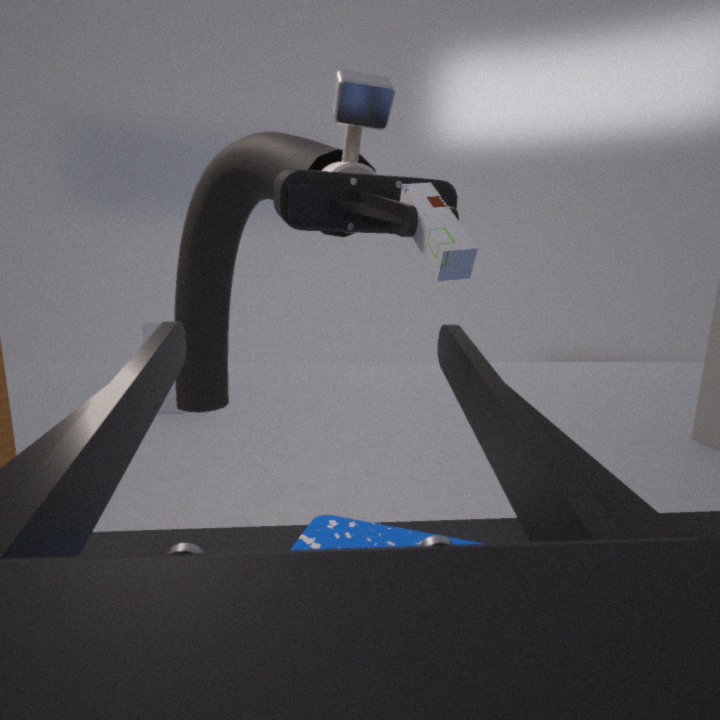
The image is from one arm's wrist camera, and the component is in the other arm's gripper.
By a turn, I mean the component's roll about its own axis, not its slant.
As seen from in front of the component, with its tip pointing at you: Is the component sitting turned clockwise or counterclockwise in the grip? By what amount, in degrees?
7 degrees counterclockwise
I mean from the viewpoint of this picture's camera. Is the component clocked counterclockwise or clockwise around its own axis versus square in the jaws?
Counterclockwise
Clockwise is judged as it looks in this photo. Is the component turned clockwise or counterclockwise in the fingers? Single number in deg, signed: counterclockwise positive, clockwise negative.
7
